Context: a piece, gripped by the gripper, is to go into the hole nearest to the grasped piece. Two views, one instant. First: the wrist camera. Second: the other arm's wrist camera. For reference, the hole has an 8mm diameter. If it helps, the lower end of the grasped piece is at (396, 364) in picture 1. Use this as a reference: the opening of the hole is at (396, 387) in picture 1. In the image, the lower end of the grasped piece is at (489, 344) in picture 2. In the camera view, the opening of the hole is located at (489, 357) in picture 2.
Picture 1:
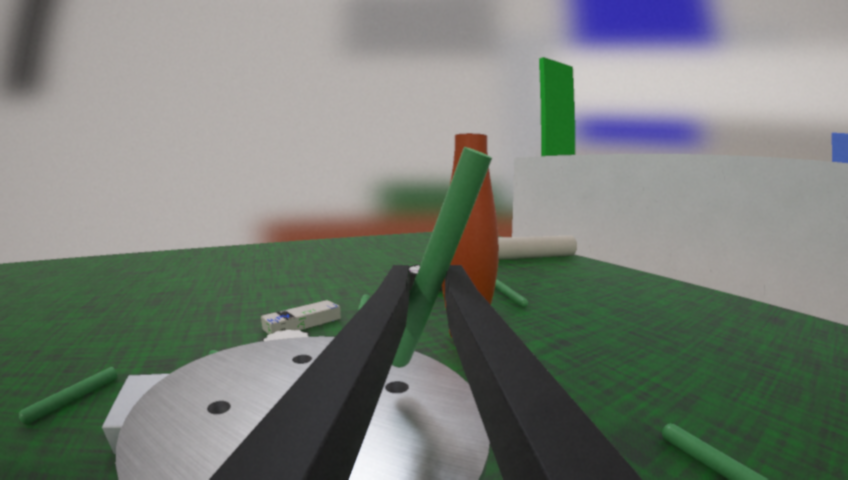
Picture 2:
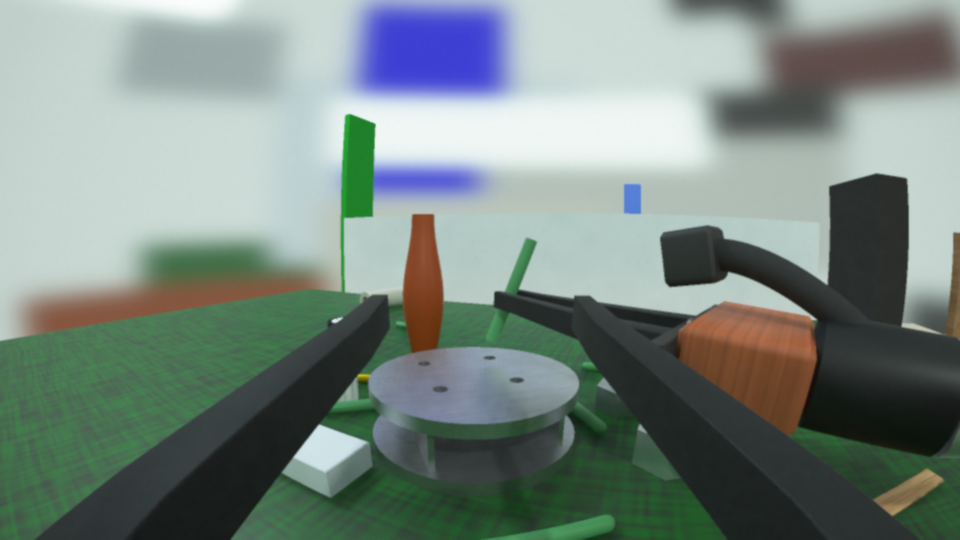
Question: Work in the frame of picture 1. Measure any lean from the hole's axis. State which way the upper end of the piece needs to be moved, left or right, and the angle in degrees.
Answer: Left, 18 degrees
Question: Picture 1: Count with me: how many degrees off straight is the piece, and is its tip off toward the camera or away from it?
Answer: 13 degrees, away from the camera.
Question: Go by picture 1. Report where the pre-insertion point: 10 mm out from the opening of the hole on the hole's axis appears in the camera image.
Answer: (396, 360)
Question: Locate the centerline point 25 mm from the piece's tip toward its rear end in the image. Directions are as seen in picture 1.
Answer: (421, 300)
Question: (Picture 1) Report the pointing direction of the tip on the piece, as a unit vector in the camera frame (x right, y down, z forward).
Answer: [-0.33, 0.88, 0.33]
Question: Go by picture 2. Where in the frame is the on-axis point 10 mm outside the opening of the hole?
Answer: (489, 342)
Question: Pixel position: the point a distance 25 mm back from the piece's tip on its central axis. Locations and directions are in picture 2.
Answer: (505, 306)
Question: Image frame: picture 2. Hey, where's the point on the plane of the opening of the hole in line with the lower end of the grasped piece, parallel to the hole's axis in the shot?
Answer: (489, 357)
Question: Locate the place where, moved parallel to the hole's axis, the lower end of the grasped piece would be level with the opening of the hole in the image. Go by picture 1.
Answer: (396, 387)
